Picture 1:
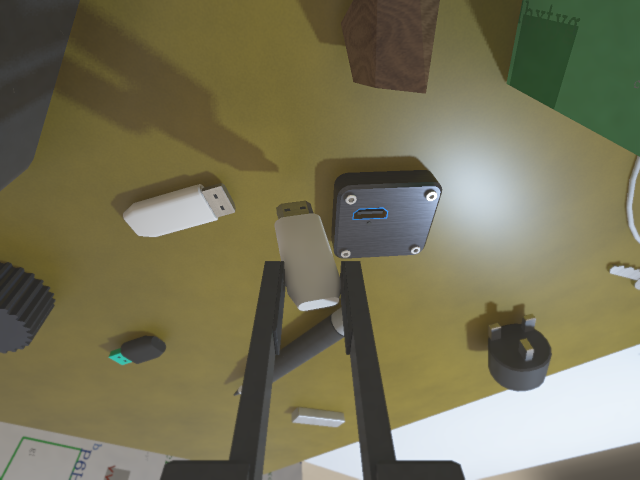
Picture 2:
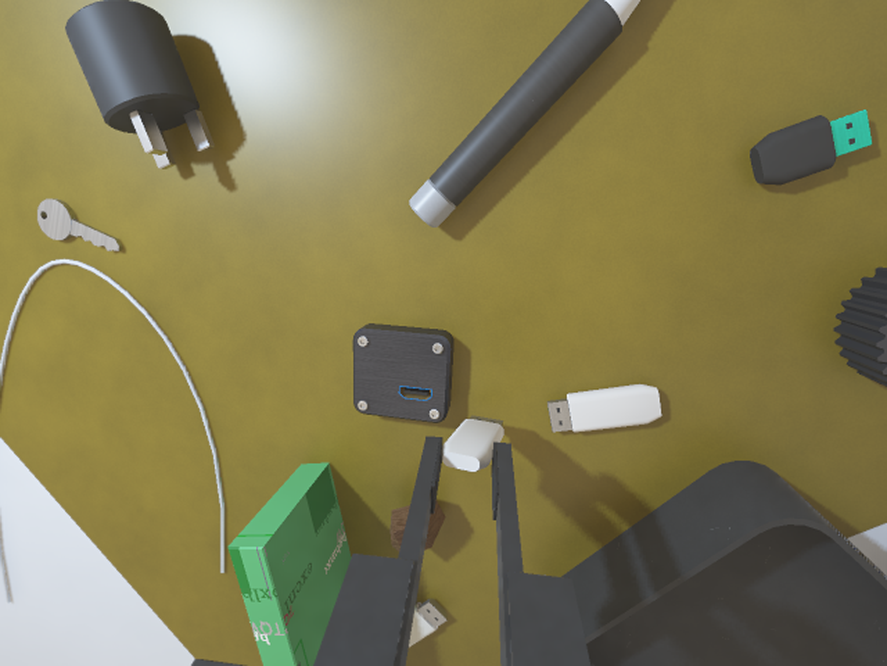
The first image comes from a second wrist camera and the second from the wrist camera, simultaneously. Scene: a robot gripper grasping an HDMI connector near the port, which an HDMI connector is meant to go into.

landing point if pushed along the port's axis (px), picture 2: (487, 419)
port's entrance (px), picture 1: (370, 213)
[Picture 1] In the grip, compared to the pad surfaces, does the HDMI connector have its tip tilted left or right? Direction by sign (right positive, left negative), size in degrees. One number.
-12
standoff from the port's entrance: 3.4 mm
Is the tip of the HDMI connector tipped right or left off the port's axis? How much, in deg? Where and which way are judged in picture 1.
left, 6 degrees
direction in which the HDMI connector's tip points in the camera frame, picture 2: [0.31, -0.10, 0.94]
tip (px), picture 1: (293, 205)
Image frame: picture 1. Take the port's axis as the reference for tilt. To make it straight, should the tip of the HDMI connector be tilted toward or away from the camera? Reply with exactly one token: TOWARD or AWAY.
AWAY
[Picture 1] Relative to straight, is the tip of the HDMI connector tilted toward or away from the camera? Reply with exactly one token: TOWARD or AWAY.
TOWARD
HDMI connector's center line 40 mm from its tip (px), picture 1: (315, 288)
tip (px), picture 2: (487, 422)
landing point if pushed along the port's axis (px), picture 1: (293, 201)
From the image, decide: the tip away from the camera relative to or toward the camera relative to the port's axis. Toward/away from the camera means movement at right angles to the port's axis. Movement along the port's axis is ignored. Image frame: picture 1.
toward
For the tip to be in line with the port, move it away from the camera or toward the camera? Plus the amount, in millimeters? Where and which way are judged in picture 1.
away, 15.4 mm
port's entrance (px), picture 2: (415, 393)
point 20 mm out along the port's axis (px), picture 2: (404, 411)
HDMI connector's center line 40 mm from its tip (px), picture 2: (464, 455)
